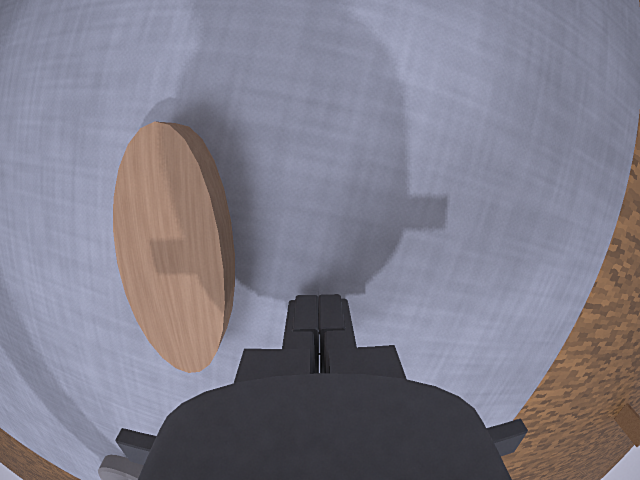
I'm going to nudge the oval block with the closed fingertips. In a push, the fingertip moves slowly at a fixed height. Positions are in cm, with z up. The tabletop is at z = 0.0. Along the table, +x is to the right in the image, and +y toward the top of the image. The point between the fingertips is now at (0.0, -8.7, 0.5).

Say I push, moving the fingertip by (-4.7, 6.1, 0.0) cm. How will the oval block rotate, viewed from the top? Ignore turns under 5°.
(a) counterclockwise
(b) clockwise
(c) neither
a

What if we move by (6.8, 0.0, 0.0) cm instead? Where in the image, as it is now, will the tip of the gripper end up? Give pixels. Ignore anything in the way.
(455, 313)
